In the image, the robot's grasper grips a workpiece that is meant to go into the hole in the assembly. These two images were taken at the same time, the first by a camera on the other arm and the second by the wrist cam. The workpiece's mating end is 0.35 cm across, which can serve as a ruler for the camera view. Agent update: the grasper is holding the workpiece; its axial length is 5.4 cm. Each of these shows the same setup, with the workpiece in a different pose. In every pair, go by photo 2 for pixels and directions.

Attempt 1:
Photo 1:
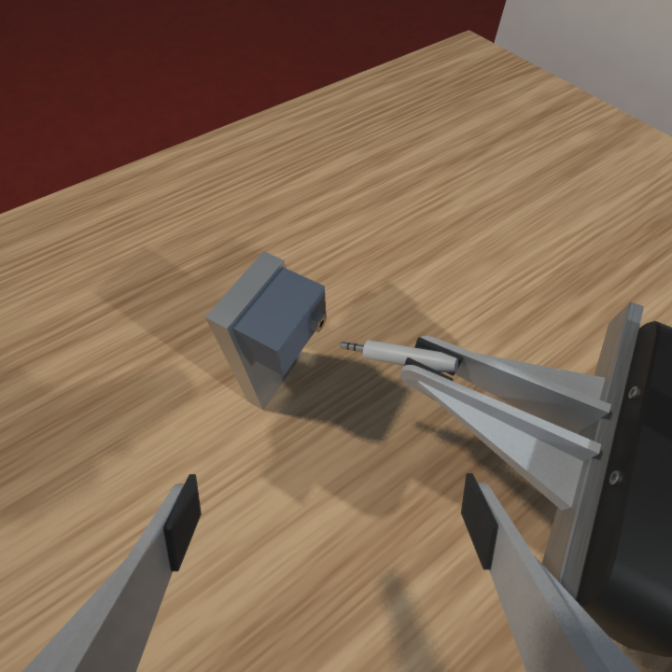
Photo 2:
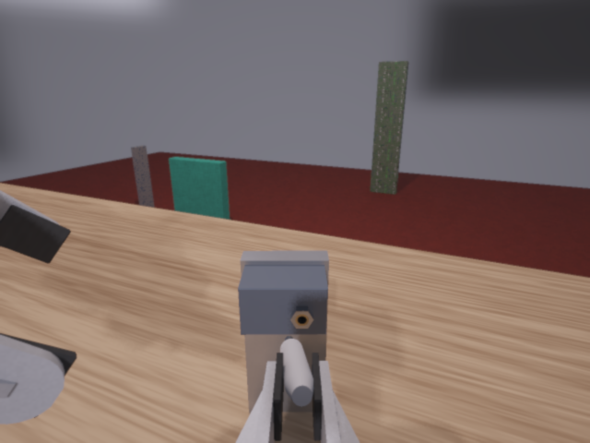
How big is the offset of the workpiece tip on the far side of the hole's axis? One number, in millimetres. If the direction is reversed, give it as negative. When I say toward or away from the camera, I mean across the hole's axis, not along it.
0.1

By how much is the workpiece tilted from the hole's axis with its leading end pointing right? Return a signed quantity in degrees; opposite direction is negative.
-5
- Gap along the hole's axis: 13.8 mm

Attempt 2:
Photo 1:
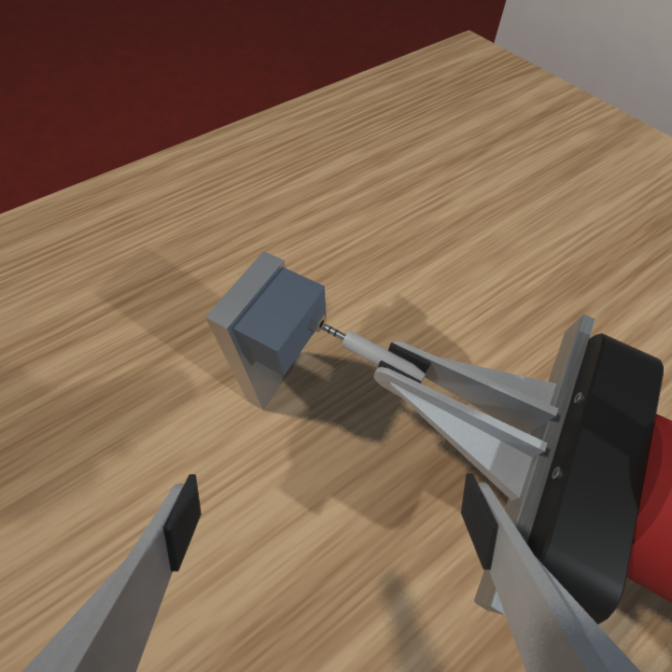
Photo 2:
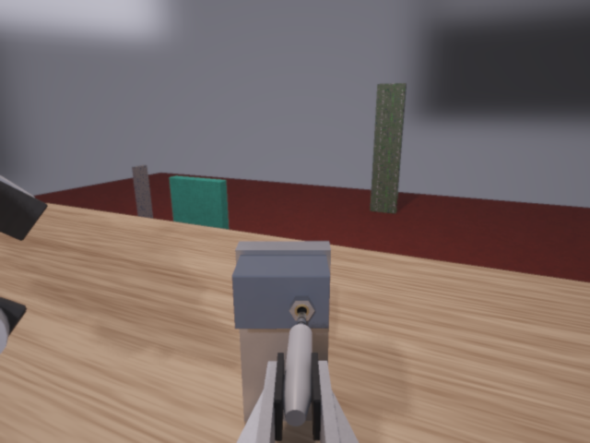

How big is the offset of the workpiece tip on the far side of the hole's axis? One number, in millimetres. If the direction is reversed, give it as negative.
1.8

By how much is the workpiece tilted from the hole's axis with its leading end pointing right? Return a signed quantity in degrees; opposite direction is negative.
3
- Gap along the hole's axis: 0.2 mm

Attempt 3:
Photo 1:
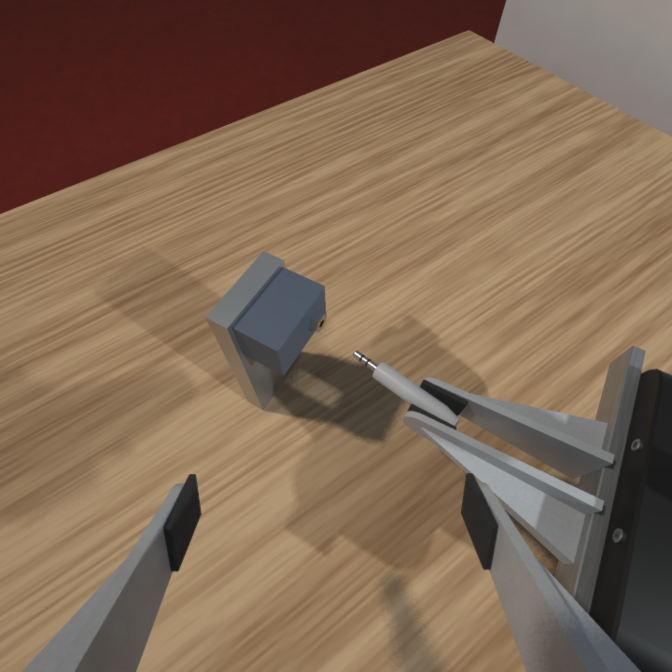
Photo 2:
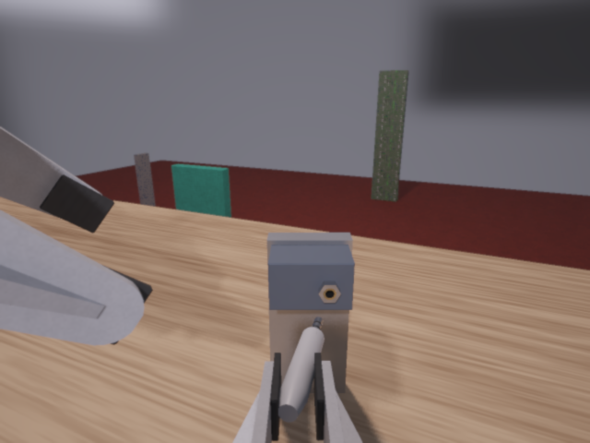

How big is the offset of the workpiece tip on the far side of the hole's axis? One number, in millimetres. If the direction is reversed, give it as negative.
-0.9

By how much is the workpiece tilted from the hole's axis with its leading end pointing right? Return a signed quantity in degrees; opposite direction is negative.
11
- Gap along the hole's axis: 21.5 mm

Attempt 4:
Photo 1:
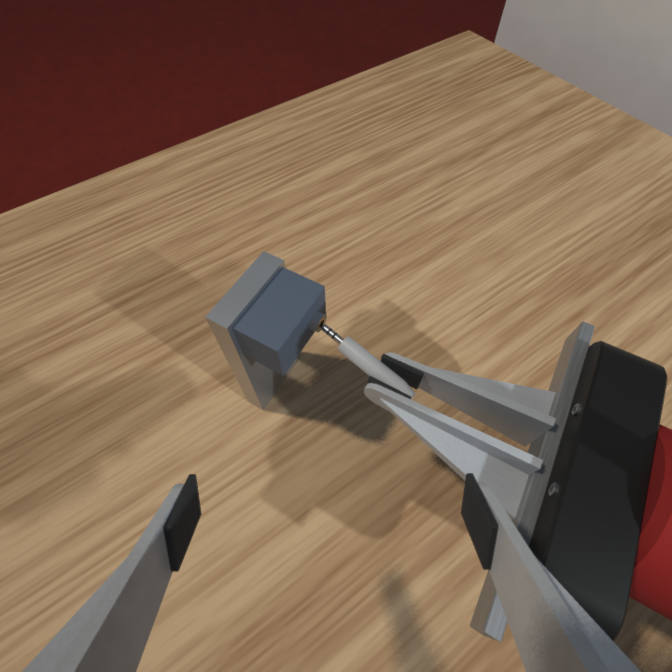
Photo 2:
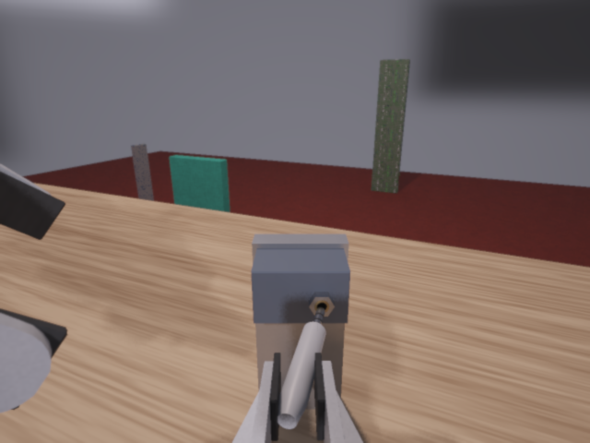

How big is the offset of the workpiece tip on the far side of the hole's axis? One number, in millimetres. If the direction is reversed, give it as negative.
1.2

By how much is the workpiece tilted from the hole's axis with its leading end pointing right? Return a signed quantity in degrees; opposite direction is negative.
13
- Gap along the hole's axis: 0.8 mm

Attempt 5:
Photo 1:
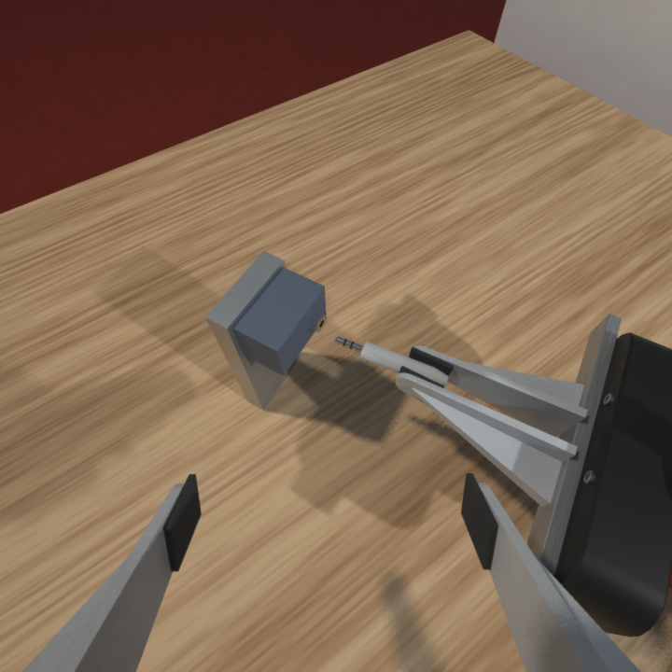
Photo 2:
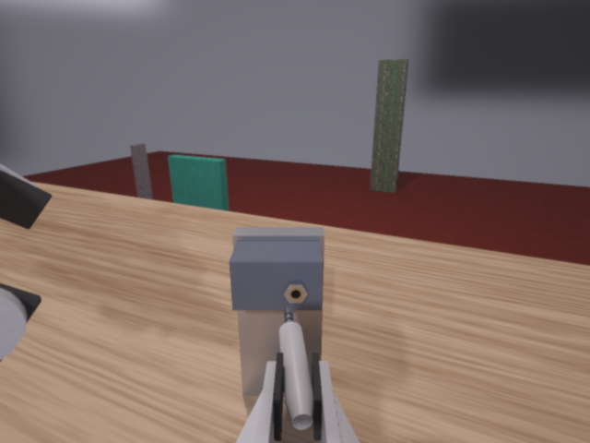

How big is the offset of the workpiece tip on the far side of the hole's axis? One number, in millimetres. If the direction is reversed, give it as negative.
1.7

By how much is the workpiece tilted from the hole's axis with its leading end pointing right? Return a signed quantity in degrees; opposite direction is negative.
-6
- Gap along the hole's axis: 10.0 mm

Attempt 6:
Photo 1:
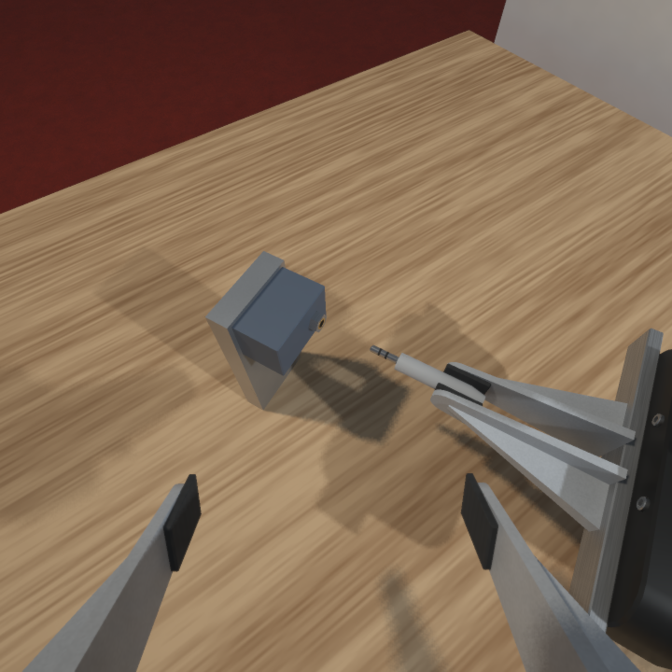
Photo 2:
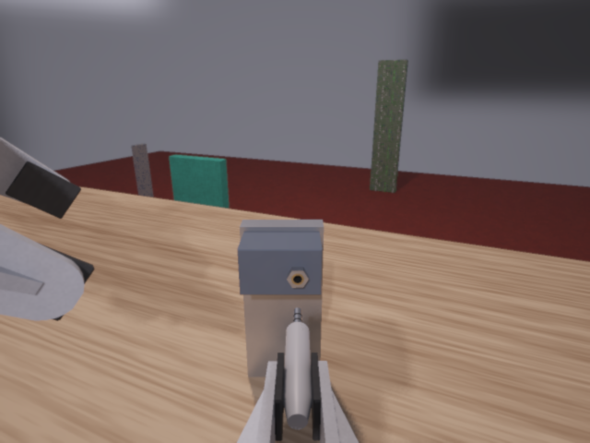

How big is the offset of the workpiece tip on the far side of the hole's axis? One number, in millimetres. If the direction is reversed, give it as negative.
0.0

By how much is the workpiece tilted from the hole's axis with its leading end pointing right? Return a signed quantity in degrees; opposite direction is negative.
0
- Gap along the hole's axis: 26.8 mm
